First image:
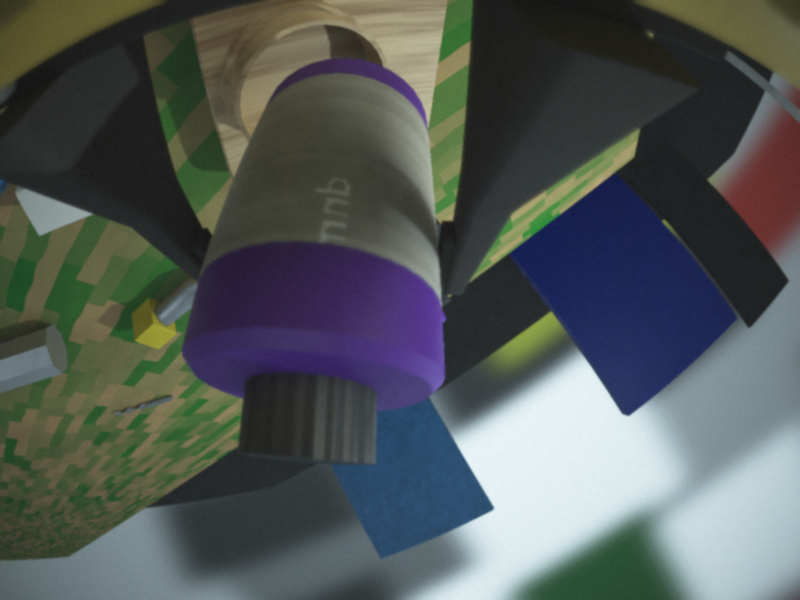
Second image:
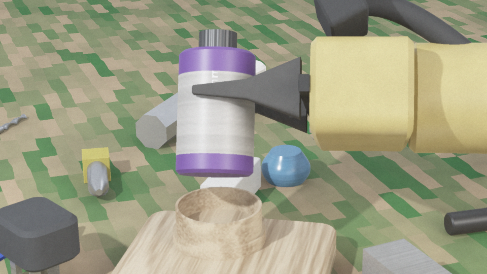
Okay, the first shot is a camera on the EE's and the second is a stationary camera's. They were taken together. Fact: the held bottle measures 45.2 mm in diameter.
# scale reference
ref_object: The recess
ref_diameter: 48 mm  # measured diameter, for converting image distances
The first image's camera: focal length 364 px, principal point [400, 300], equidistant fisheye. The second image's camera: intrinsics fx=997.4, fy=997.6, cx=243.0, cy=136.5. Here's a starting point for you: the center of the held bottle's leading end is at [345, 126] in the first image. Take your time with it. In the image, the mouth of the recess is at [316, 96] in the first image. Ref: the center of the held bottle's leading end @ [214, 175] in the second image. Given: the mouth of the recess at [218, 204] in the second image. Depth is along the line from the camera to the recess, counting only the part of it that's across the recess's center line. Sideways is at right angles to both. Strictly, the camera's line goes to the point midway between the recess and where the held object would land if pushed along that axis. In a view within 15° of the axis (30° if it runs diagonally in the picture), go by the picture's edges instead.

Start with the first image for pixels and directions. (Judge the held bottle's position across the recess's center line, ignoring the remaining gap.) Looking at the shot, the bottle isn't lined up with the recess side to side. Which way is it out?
Right
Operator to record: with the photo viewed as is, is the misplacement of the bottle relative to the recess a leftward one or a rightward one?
Rightward
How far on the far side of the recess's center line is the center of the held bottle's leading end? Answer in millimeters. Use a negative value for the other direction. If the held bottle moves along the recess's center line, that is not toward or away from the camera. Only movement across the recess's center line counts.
2.3
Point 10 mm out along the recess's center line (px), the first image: [326, 109]
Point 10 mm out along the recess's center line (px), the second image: [218, 189]
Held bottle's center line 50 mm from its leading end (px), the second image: [216, 89]
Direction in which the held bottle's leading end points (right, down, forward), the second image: [-0.02, 0.99, -0.11]
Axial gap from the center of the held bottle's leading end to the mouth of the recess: 19.8 mm
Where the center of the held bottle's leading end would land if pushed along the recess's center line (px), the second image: [215, 205]
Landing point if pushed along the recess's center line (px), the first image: [322, 98]
